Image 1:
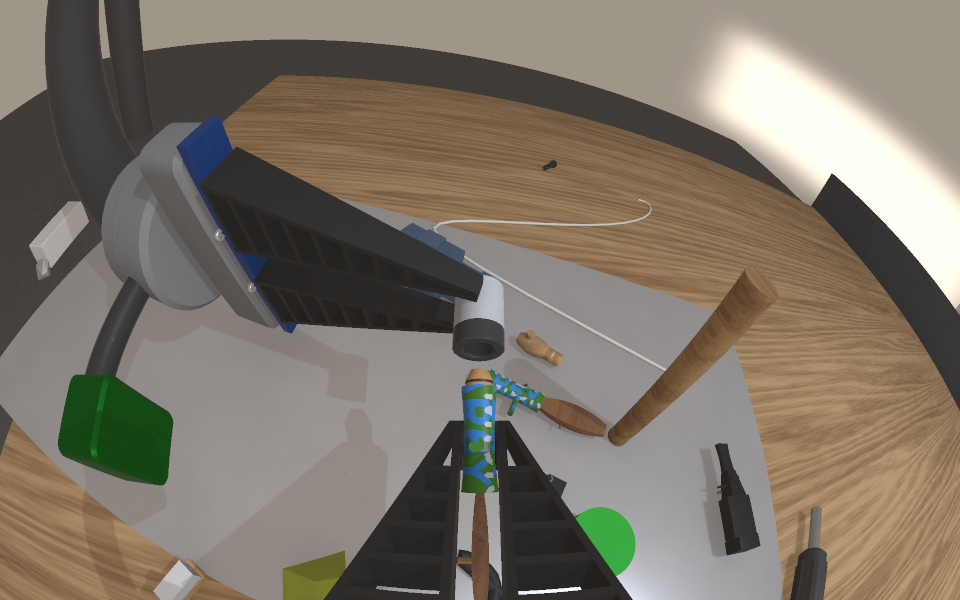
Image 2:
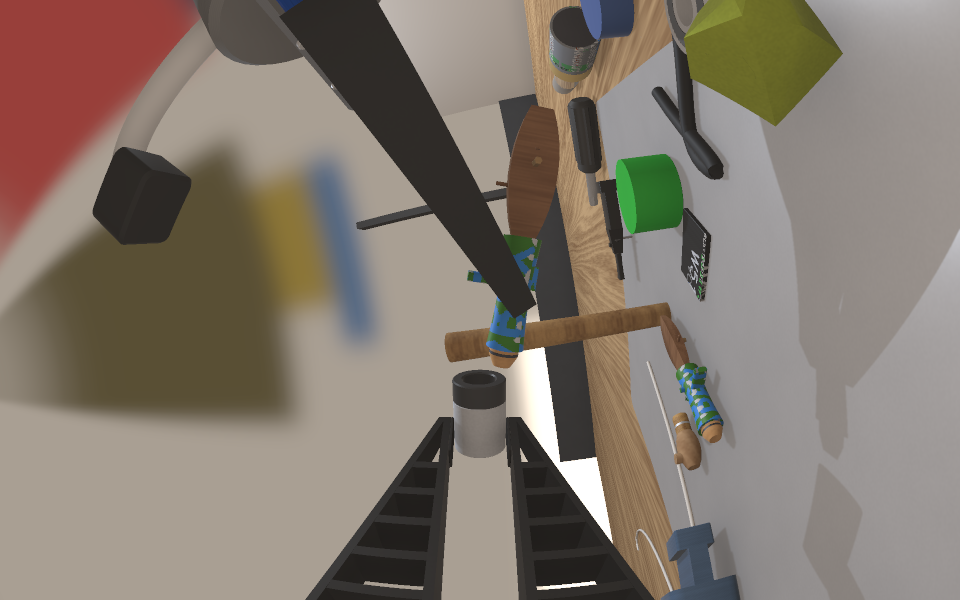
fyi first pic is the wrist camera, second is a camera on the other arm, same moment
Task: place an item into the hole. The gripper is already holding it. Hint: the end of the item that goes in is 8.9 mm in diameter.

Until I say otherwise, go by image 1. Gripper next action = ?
Tilt the item's tail end 10° toward the camera, pivoting on its tip. Move the item 6.9 mm toward the camera. Then slide it straight in.
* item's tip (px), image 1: (479, 370)
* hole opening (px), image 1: (478, 350)
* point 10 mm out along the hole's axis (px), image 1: (477, 379)
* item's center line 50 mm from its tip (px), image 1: (480, 525)
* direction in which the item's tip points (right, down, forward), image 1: [-0.01, -0.91, 0.42]
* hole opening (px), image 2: (479, 378)
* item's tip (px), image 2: (501, 365)
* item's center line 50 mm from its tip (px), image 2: (528, 202)
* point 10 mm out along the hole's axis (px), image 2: (478, 347)
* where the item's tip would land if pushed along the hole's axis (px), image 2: (501, 377)
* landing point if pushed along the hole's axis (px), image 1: (479, 360)
